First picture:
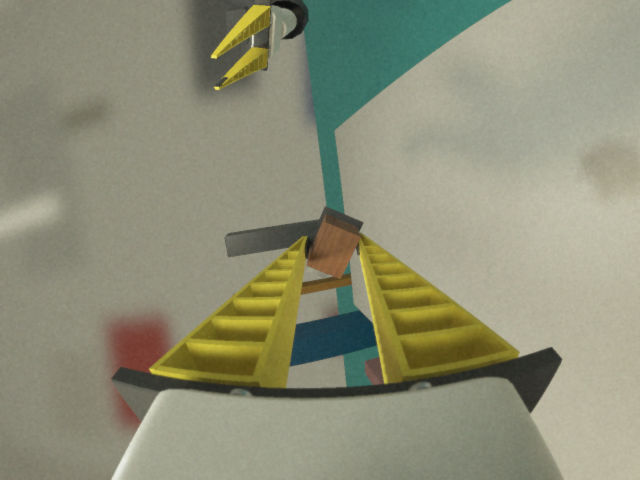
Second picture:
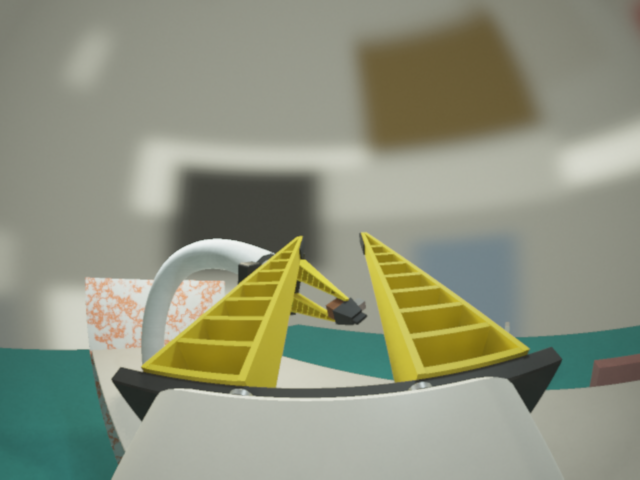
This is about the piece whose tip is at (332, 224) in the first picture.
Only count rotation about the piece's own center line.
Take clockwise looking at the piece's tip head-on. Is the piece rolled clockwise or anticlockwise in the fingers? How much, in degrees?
anticlockwise, 27°
